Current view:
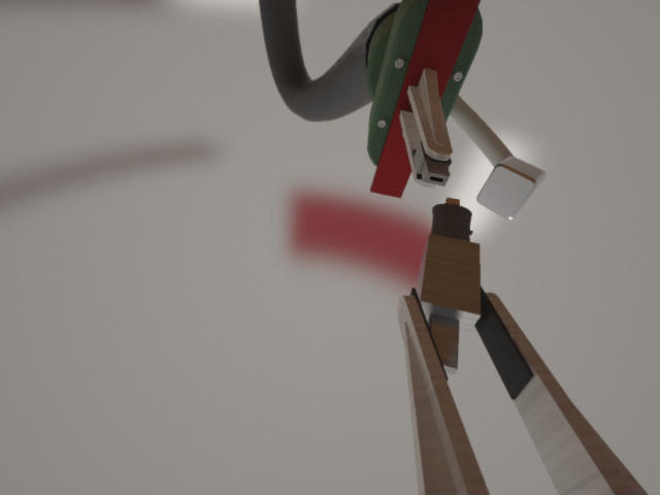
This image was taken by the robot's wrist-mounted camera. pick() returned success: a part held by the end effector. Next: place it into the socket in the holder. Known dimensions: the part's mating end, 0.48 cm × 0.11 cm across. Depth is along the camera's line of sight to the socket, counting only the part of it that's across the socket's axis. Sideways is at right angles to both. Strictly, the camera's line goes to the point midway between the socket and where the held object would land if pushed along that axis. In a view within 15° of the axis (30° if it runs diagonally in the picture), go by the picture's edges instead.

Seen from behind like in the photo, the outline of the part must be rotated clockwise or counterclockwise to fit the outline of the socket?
clockwise
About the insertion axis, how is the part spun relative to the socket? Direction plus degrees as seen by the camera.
CCW 9°
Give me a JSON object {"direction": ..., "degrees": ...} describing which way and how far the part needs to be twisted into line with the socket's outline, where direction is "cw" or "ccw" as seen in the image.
{"direction": "cw", "degrees": 9}
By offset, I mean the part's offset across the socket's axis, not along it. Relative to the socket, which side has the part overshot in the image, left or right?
Right
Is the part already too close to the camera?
No
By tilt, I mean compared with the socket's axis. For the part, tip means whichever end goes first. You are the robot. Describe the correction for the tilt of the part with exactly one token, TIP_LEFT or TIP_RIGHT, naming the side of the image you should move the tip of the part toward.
TIP_LEFT
